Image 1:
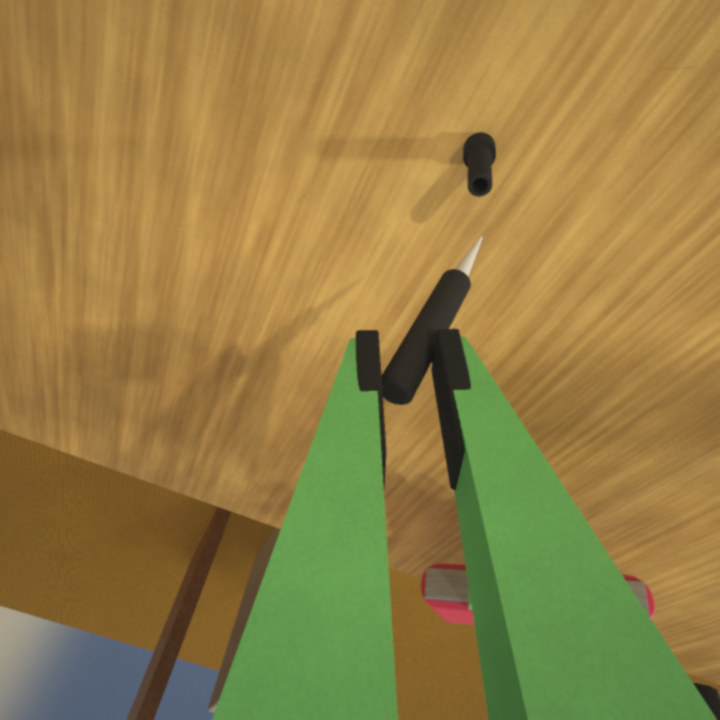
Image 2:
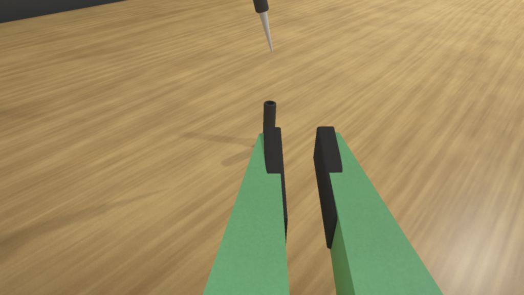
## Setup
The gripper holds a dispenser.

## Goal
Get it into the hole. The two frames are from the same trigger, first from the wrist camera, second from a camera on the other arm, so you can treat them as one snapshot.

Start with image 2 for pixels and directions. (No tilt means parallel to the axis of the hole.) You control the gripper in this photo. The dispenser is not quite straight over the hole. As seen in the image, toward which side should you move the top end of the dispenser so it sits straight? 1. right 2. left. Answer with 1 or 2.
1

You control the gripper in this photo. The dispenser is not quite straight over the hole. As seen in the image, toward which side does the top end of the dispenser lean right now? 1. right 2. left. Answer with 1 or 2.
2

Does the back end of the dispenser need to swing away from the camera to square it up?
No

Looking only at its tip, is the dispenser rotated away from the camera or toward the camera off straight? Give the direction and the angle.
Toward the camera, 4°

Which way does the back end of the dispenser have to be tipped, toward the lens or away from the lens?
Toward the lens
